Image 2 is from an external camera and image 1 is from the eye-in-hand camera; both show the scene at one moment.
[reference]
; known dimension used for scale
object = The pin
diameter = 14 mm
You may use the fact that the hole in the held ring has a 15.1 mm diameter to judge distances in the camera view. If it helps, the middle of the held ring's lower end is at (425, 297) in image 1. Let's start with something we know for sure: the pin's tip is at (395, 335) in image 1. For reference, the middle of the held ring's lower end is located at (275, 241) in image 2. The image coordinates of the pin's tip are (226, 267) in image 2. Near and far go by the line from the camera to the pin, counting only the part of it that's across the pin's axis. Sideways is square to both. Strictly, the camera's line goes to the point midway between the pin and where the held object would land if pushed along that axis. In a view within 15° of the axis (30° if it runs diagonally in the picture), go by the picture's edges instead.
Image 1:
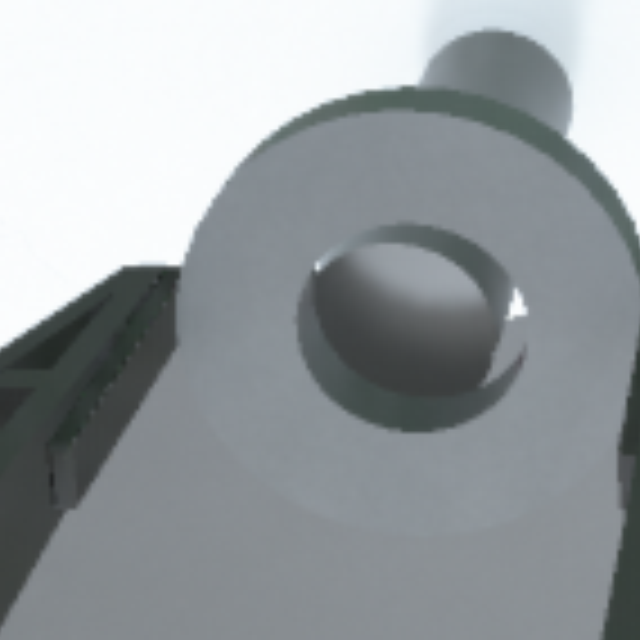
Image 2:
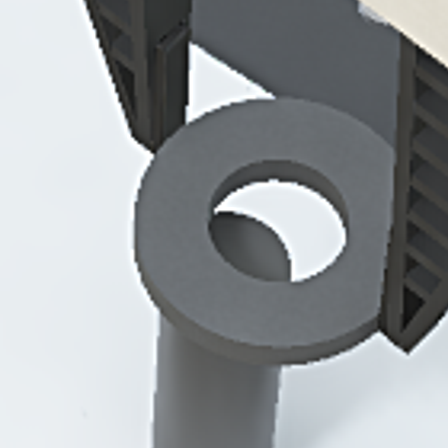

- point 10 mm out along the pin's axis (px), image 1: (363, 410)
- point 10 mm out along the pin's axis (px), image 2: (230, 219)
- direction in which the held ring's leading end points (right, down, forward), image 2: [-0.01, 0.43, 0.91]
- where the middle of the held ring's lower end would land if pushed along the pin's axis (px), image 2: (274, 256)
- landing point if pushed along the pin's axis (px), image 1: (434, 276)

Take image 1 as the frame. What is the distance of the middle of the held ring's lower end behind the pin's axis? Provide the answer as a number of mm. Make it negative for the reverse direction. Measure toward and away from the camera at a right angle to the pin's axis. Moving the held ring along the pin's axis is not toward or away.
-5.3

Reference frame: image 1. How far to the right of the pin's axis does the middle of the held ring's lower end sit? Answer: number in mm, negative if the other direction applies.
0.9

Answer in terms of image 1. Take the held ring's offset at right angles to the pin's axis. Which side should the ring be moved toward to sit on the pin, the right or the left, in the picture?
left
